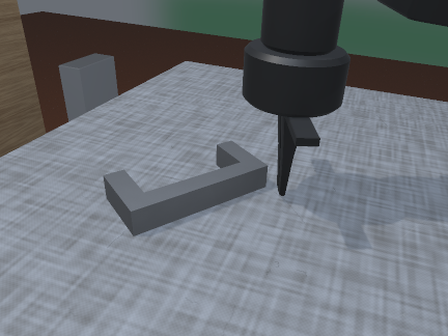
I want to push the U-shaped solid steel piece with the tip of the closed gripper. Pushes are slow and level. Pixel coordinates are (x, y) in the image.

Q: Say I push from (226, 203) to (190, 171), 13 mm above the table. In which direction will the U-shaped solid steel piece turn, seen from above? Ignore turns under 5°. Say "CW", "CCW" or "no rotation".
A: CCW
